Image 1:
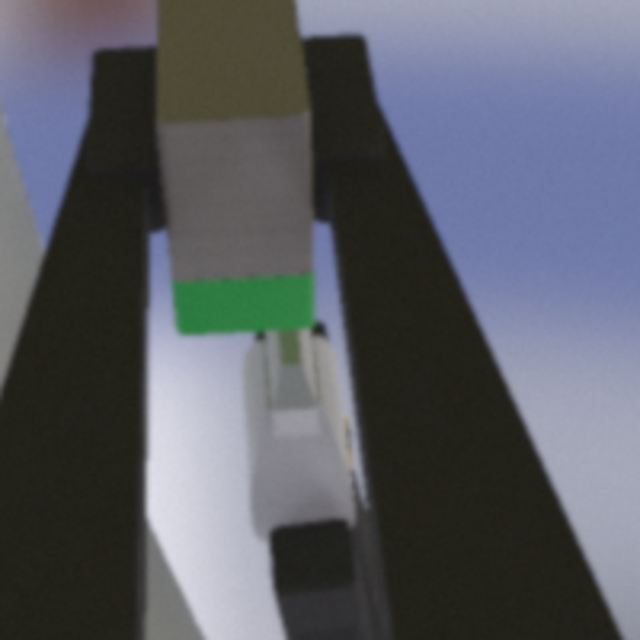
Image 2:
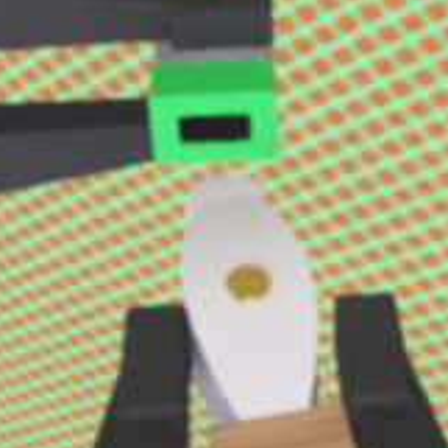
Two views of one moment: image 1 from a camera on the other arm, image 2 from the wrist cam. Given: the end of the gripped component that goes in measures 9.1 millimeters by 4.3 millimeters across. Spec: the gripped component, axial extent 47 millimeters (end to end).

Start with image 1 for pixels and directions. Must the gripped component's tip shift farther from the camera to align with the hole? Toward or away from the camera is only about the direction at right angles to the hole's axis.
no
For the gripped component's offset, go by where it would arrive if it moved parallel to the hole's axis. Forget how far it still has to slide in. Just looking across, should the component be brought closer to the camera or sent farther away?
closer
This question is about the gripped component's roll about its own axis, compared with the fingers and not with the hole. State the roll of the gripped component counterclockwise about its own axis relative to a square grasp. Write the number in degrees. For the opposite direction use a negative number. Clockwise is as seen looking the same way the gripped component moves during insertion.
0
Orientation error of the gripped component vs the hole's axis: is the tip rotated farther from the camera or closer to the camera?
closer
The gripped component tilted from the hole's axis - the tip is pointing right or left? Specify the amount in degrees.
left, 1 degree
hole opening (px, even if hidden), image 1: (241, 248)
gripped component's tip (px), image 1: (289, 342)
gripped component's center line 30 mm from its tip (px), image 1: (299, 487)
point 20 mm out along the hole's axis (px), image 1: (249, 395)
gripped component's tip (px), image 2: (219, 182)
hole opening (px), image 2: (214, 128)
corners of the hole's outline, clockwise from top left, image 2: (176, 116), (250, 112), (252, 141), (179, 144)
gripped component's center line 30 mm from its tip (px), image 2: (266, 392)
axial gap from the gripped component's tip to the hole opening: 14.0 mm
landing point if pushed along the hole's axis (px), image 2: (220, 105)
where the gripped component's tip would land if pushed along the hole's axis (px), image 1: (285, 237)
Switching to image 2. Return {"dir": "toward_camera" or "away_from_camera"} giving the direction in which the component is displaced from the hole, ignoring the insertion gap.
{"dir": "toward_camera"}
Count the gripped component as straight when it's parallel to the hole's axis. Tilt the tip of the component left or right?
Right
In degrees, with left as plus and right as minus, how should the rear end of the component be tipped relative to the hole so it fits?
+9°
